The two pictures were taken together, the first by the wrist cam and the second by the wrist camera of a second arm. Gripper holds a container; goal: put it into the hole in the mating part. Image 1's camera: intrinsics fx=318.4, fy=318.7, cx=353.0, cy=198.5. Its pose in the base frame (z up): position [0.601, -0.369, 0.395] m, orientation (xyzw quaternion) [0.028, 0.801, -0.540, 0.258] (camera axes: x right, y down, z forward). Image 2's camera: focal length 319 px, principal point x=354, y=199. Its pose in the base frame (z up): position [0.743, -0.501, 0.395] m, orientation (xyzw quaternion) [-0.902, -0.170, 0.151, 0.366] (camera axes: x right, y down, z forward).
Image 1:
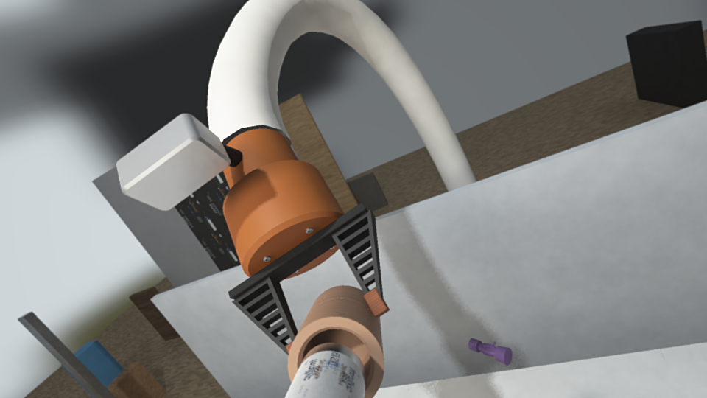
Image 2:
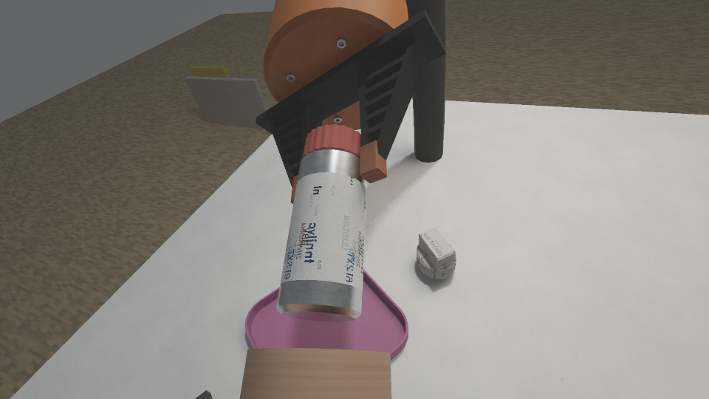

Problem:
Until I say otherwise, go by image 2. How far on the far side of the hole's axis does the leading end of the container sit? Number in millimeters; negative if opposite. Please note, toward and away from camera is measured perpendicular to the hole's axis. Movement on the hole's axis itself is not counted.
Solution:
-1.6

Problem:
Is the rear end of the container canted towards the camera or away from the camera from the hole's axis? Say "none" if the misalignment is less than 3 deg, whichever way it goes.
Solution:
none

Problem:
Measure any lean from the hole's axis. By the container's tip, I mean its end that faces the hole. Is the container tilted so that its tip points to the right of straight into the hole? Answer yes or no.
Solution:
no

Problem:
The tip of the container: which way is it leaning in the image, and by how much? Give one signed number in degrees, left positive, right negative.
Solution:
2°

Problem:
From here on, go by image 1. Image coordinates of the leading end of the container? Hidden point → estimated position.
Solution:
x=333, y=373

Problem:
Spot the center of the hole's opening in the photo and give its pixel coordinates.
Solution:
x=335, y=365

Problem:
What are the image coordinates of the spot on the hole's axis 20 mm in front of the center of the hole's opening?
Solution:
x=330, y=388

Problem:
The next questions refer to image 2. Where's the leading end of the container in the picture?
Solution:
x=318, y=317

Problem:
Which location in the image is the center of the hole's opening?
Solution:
x=320, y=352

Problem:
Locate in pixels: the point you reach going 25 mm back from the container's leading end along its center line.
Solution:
x=325, y=251

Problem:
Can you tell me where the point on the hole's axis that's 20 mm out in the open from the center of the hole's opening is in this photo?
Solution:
x=323, y=294

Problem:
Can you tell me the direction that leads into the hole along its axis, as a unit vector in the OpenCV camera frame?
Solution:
[-0.02, 0.88, -0.47]

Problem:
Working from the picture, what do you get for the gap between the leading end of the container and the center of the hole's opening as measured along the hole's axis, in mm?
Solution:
11.5

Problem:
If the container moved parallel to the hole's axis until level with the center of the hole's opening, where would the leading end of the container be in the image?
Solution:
x=316, y=351

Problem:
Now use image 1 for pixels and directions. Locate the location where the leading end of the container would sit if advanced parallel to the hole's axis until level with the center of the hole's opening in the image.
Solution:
x=335, y=361

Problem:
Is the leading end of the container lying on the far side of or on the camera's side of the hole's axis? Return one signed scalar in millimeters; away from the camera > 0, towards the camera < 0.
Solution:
-2.1

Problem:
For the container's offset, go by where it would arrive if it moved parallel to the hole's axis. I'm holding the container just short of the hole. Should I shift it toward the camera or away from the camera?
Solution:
I should shift it away from the camera.

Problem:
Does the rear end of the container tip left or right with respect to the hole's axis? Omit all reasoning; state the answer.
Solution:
Left

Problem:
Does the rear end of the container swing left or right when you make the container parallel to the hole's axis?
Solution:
Right
